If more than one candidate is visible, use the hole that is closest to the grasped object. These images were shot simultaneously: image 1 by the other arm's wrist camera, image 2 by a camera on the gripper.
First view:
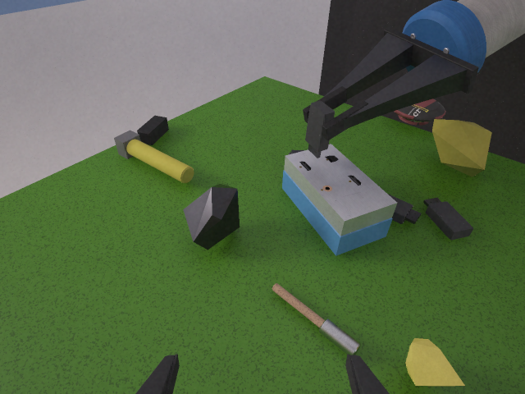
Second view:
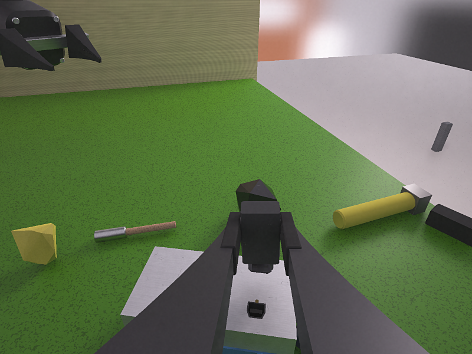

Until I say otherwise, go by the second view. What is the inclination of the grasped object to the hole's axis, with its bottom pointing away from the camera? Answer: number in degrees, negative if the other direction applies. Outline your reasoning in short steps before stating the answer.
If it were straight, the grasped object would be seen about 40° from end-on
It's seen about 41° from end-on
Its rear end leans 41 - 40 = 1° away from the camera, so its bottom points towards the camera
Answer: -1

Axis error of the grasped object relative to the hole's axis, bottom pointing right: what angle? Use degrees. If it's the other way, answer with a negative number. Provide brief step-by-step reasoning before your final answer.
Bottom at (260, 268)
30 mm back along its center line: (260, 228)
If it were straight, that would be at (263, 229)
The difference has a component of 3.4 px left
At about 1.97 px/mm, that's 3.4 / 1.97 = 1.7 mm
Its rear end leans asin(1.7 / 30) = 3° that way, so its bottom points right
Answer: 3

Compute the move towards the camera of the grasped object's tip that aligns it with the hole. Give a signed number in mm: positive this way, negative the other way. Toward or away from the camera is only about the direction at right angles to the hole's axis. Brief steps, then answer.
The second view: bottom at (260, 268), hole at (259, 269)
The first view: bottom at (314, 153), hole at (305, 165)
Let g be the gap along the axis, d the offset away from the second view's camera, and s the offset to the right in the second view
s ≈ 0.5 mm
In the second view it looks 0.5 mm out along the axis: 0.65 g + 0.76 d = 0.5
In the first view it looks 11.2 mm out along the axis: 0.82 g - 0.33 d + 0.47 s = 11.2
Solving: g = 10.1 mm, d = -8.0 mm
Answer: -8.0
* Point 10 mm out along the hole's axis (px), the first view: (307, 156)
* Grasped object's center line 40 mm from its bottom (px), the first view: (322, 111)
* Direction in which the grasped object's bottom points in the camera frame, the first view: [-0.04, 0.72, 0.69]
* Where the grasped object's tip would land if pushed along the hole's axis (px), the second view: (259, 280)
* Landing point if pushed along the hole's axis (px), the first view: (313, 163)
